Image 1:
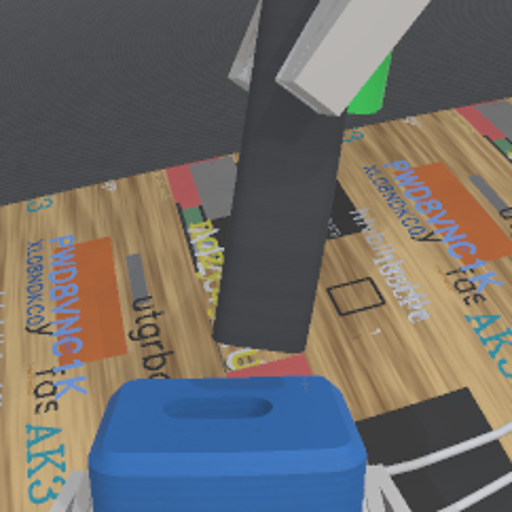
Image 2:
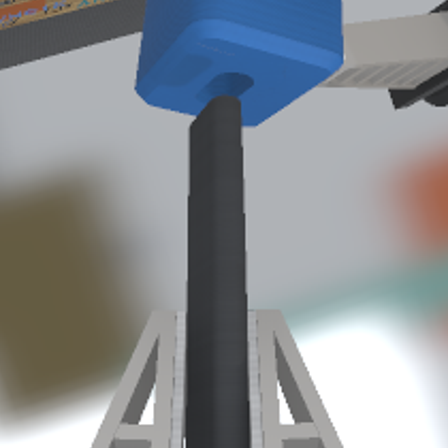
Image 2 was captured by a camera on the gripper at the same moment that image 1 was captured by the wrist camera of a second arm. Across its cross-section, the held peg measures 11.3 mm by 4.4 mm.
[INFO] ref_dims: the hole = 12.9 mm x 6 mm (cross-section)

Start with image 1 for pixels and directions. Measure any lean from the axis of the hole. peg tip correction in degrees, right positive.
10
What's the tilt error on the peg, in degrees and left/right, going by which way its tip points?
10° left
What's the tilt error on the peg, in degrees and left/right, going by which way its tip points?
10° left
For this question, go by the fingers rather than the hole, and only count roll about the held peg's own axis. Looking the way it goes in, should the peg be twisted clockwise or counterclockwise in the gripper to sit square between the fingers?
It should be twisted counterclockwise in the gripper.
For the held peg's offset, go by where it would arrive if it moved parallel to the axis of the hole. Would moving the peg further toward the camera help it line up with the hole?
Yes
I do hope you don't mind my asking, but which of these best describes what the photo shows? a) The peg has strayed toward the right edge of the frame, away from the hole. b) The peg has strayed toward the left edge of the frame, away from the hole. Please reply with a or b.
a
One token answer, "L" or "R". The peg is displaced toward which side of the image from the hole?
R
